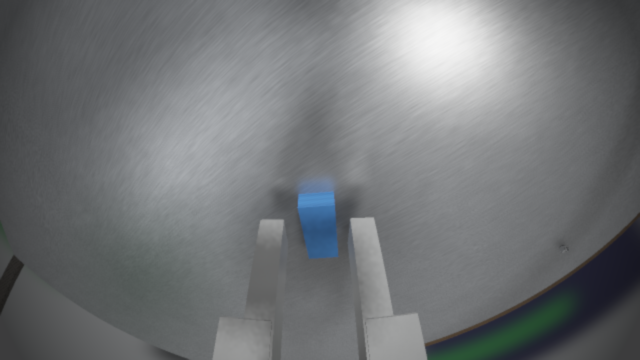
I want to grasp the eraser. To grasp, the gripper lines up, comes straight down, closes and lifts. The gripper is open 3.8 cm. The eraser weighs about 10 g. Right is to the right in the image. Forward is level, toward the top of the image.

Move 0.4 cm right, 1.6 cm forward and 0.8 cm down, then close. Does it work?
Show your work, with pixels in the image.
Open fingertips: [292, 203] and [356, 201]
Their height above the table: 0.6 cm
Way in: clear.
The fingers overlap it by 0.5 cm from their tips.
Width at the pads: 2.0 cm
Once gripped, the pads press on it head-on.
Weight: about 10 g
Center of mass: [320, 228], 2.1 cm horizontally from the middle of where it's gripped
The pads can hold that.
Answer: Yes

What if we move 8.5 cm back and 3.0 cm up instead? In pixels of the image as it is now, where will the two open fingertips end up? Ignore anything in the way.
[295, 324] and [342, 323]

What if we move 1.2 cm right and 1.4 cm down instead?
[306, 215] and [364, 213]

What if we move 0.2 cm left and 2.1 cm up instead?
[280, 261] and [349, 259]
